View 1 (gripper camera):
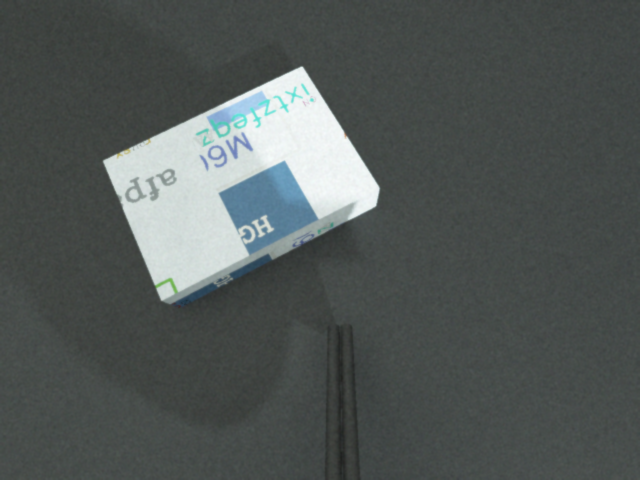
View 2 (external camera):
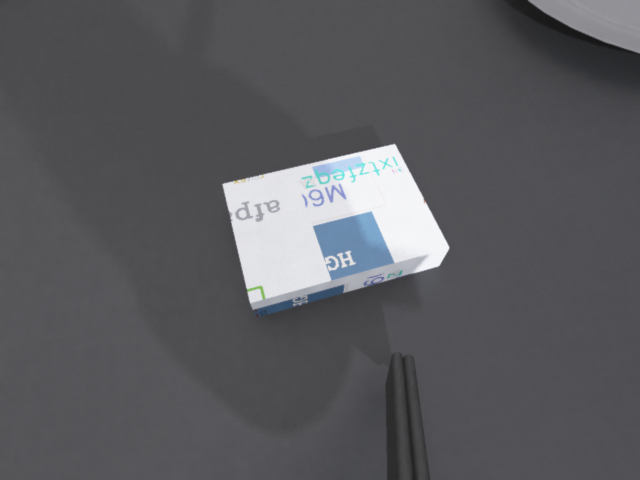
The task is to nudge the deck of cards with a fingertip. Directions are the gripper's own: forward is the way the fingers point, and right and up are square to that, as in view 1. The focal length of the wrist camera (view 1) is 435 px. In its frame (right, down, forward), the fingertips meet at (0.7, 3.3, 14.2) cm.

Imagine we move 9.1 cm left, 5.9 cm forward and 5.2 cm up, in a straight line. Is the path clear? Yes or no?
No

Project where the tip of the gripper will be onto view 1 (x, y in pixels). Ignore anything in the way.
(102, 134)

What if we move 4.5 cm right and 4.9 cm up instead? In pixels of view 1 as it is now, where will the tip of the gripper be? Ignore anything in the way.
(510, 201)
